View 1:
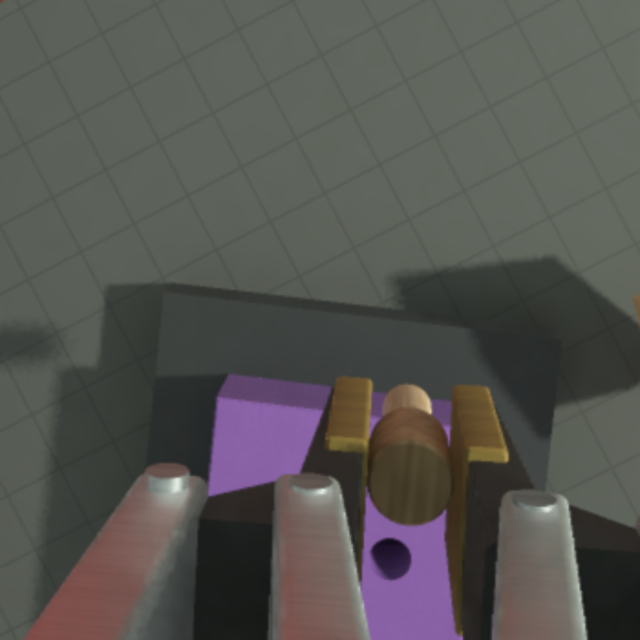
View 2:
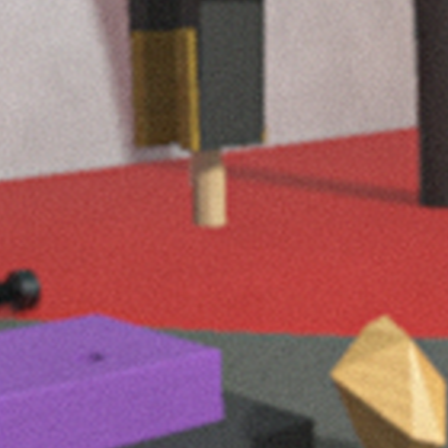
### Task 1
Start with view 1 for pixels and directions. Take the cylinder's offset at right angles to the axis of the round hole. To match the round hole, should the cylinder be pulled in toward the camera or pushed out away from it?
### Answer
Pushed out
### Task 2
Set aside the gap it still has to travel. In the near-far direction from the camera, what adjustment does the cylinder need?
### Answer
Move it farther from the camera.
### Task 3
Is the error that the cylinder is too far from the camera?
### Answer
No
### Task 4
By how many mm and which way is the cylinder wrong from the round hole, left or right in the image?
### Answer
3 mm right
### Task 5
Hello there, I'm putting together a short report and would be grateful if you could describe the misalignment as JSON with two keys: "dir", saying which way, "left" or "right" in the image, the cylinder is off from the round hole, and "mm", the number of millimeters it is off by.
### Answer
{"dir": "right", "mm": 3}
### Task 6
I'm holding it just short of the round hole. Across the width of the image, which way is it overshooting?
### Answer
To the right.
